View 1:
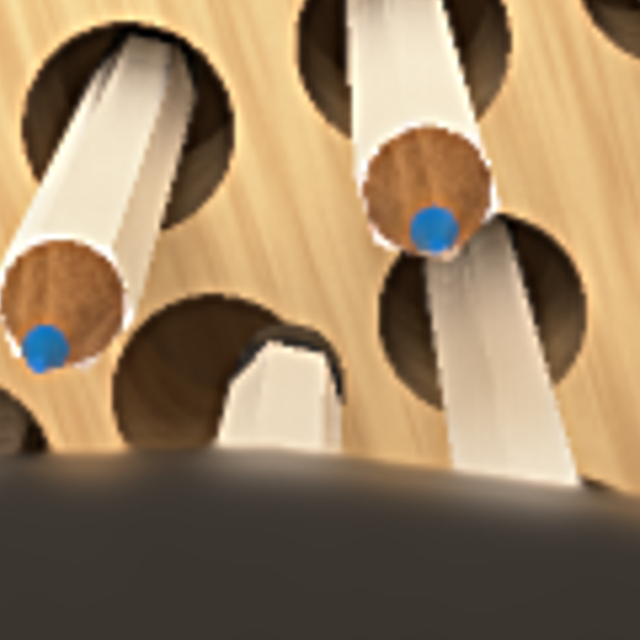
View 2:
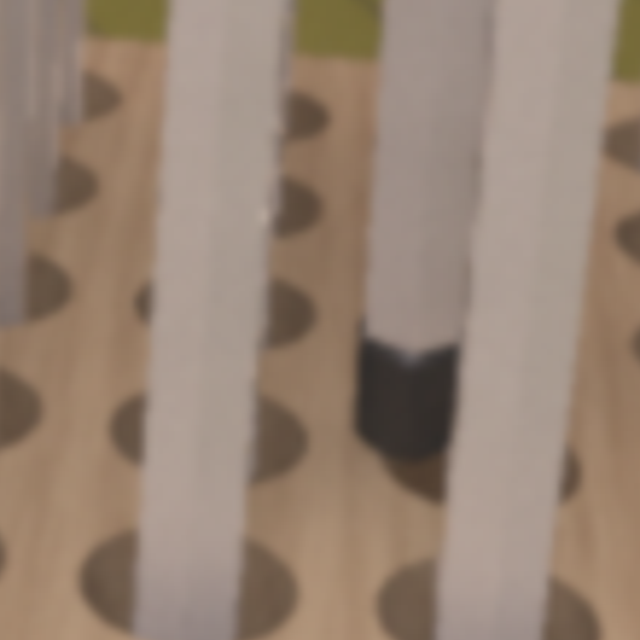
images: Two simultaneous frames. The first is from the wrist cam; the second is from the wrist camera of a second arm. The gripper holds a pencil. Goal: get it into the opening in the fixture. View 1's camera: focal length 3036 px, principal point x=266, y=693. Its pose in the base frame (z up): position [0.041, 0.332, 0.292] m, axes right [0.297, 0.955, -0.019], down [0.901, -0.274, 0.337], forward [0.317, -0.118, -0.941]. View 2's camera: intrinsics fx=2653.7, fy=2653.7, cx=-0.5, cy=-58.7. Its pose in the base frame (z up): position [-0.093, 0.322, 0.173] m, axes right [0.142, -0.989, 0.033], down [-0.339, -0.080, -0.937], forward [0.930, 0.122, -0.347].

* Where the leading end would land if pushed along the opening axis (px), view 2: x=402, y=454

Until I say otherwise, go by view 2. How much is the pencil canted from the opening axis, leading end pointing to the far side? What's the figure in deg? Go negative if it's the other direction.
6
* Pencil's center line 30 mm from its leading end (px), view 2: x=428, y=105
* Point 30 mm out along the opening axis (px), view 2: x=518, y=113
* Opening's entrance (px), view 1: x=215, y=396
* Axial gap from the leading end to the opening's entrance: 1.5 mm
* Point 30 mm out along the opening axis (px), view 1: x=199, y=504
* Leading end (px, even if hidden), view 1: x=289, y=376
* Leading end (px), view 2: x=404, y=438
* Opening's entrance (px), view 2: x=479, y=461
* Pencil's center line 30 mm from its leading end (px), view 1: x=281, y=438
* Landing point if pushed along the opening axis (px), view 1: x=289, y=371
